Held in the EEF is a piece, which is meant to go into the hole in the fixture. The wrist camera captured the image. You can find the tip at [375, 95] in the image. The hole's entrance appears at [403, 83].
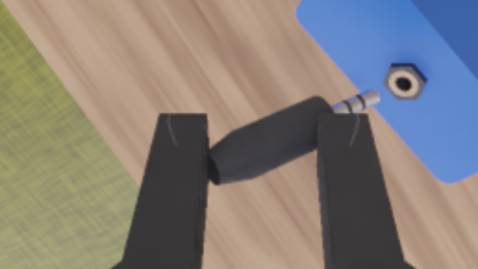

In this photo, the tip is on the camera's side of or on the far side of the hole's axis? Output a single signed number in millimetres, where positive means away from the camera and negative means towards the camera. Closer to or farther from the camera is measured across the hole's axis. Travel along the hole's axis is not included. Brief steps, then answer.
Tip at [375, 95], hole at [403, 83]
Gap along the axis ≈ 10.9 mm
Pushed straight in, it lands at [391, 68]
Its miss has a component of 7.7 px towards the camera
Scale that way ≈ 3.7 px/mm
Offset = 7.7 / 3.7 = 2.1 mm
=> -2.1
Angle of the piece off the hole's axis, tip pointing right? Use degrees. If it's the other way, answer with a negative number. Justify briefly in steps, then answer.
Tip at [375, 95]
30 mm back along its center line: [257, 148]
If it were straight, that would be at [324, 184]
The difference has a component of 78.4 px left
At about 5.38 px/mm, that's 78.4 / 5.38 = 14.6 mm
Its tail end leans asin(14.6 / 30) = 29° that way, so its tip points right
=> 29
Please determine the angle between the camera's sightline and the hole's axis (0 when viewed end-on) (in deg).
37
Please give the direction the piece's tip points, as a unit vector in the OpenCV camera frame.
[0.82, -0.34, 0.47]
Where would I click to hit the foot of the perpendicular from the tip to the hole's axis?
[388, 111]
